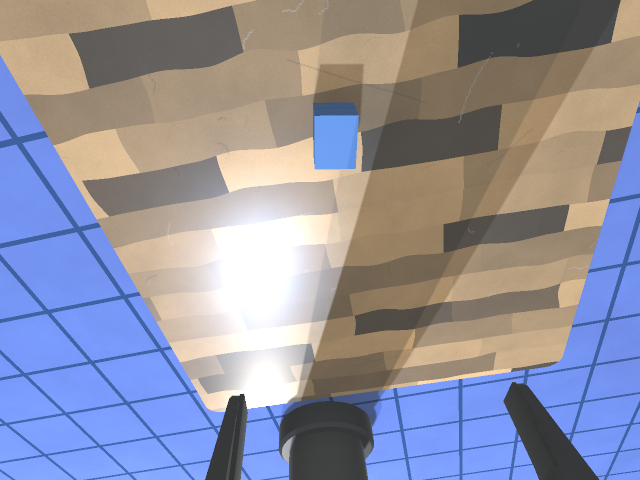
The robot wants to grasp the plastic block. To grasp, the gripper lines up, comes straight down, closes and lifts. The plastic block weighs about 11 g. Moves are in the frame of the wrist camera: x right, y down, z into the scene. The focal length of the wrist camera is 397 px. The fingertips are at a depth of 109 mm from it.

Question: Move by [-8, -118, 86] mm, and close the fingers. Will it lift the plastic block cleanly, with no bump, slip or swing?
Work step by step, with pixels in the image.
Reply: Open fingertips: [261, 88] and [408, 86]
Their height above the table: 7 mm
Way in: clear.
Between the pads: nothing. They close 5 mm to the side of it.
Answer: No.

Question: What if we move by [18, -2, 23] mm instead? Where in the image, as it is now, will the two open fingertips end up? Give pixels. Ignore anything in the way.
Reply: [312, 367] and [526, 358]

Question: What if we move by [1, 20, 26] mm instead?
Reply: [264, 429] and [475, 419]
